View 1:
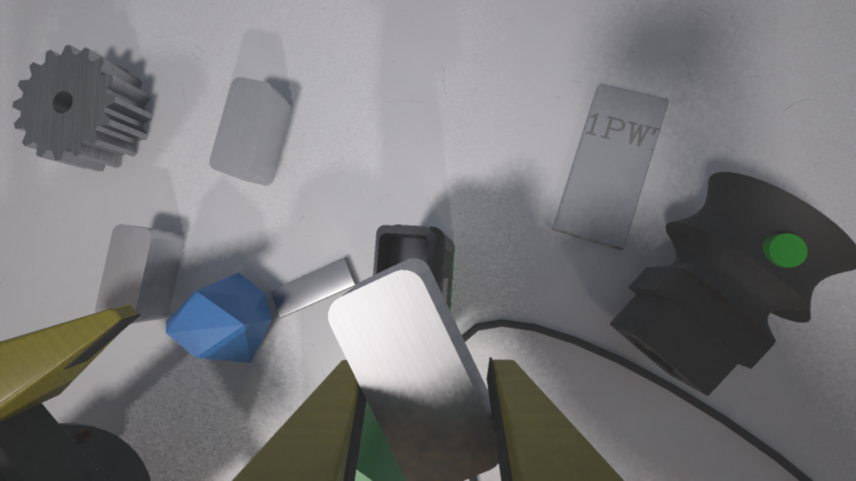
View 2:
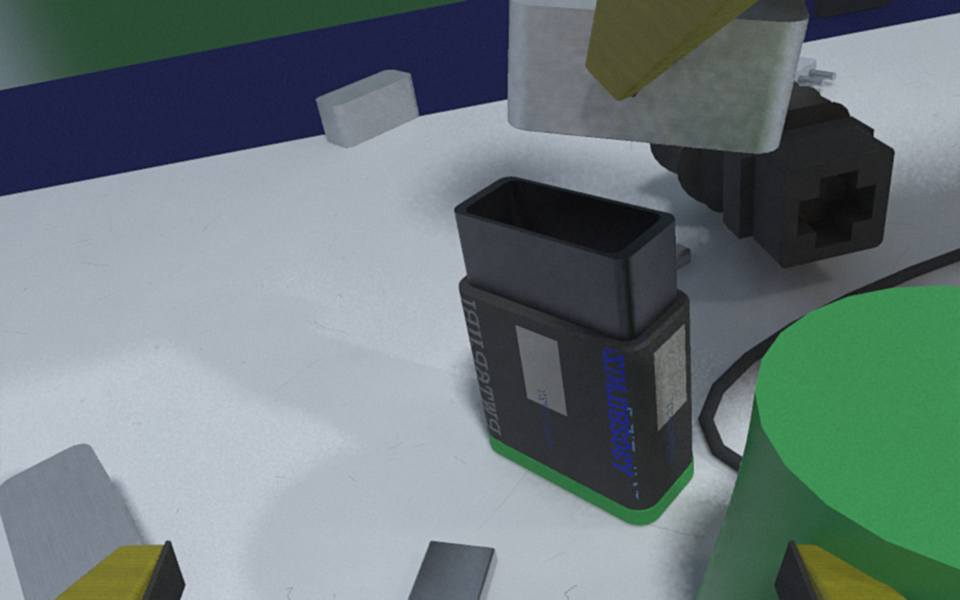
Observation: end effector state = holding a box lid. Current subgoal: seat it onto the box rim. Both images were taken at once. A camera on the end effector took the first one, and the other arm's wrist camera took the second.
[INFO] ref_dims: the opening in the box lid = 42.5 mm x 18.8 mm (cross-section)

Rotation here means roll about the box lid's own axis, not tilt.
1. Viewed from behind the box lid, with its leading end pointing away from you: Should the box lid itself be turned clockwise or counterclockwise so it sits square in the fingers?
Clockwise
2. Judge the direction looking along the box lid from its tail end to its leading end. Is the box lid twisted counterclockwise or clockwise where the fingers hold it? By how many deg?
Counterclockwise, 25.5°
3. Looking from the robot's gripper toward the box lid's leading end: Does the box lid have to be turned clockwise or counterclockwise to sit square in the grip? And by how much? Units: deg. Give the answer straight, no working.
Clockwise, 25.5°
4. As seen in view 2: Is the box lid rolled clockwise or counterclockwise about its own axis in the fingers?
Counterclockwise
